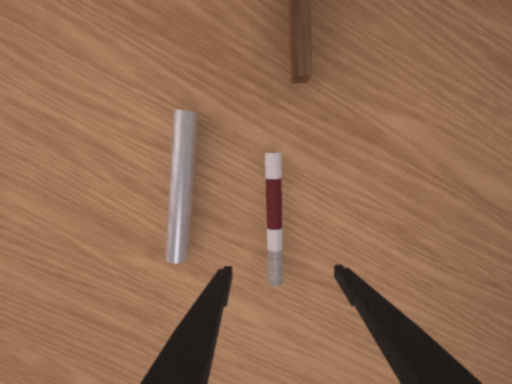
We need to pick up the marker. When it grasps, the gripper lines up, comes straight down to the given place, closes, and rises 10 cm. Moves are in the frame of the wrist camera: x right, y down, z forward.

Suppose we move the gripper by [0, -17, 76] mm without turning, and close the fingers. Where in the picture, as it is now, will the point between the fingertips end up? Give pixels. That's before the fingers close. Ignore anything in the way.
[273, 225]

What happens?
The fingers miss it, and close on air.
